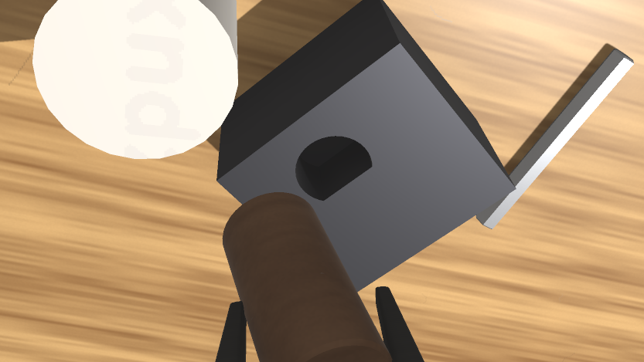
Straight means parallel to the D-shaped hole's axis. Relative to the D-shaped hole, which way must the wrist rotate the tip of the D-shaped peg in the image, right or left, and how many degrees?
Right, 12.9 degrees
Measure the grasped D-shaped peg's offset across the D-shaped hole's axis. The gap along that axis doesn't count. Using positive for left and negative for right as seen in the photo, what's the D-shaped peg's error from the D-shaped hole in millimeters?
+17 mm
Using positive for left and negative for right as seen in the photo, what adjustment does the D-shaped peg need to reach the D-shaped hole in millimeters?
-17 mm
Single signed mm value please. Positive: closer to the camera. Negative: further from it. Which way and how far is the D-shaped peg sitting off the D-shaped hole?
15
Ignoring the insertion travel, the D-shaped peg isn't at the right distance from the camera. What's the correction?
Move it farther from the camera.
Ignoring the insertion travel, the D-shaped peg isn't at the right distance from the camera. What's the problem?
It's too close to the camera.
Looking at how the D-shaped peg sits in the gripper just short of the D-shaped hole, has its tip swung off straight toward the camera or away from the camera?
Its tip has swung 1.5° toward the camera.
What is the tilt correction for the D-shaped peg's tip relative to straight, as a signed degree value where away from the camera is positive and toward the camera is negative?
+1.5°
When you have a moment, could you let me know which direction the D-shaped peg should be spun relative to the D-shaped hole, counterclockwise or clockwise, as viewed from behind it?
Counterclockwise
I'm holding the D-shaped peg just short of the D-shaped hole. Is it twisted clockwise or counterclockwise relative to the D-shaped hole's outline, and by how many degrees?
Clockwise, 34.8 degrees.
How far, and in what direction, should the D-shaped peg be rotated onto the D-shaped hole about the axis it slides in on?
34.8 degrees counterclockwise
